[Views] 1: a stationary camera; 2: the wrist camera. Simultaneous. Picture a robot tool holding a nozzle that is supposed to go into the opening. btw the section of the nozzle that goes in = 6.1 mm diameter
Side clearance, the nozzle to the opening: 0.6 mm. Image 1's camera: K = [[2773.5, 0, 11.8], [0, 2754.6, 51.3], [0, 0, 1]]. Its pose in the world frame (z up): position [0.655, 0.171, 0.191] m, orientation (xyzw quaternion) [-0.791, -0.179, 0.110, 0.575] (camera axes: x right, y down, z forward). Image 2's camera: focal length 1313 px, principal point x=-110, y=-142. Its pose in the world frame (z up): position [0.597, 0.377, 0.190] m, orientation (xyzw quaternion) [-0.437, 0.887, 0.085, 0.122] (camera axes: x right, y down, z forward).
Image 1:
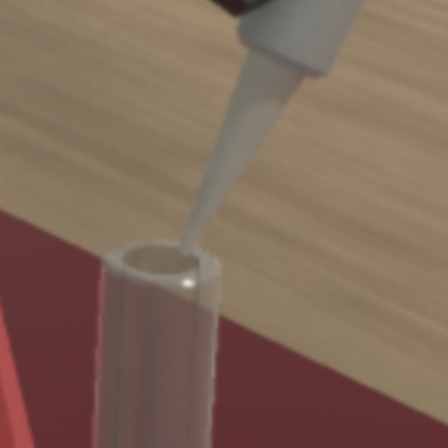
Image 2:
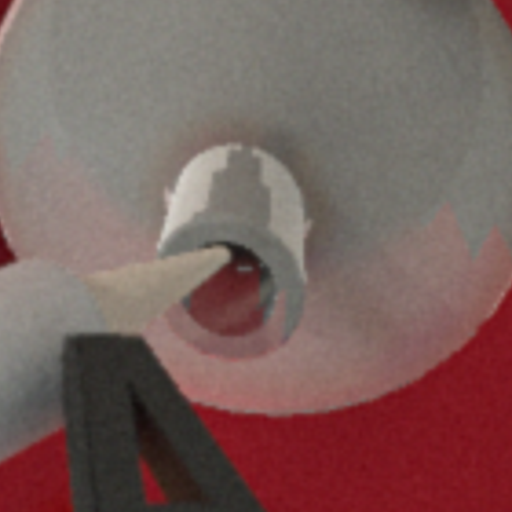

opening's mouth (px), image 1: x=161, y=259
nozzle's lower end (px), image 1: x=182, y=253
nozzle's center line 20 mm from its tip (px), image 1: x=275, y=65
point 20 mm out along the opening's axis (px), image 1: x=171, y=64
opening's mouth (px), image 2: x=226, y=289
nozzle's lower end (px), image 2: x=222, y=254
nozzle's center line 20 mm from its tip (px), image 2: x=62, y=330
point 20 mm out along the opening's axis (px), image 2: x=211, y=404
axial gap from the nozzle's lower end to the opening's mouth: 0.0019 m
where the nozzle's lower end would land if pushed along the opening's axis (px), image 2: x=223, y=246
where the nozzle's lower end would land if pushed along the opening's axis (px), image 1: x=181, y=271

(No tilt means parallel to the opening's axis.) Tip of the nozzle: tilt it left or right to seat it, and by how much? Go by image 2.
Left by 27°

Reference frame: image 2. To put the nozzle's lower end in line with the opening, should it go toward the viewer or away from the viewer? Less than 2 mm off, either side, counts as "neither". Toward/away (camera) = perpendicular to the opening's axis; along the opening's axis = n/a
away

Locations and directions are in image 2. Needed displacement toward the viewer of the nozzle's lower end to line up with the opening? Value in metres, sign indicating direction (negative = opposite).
-0.0033
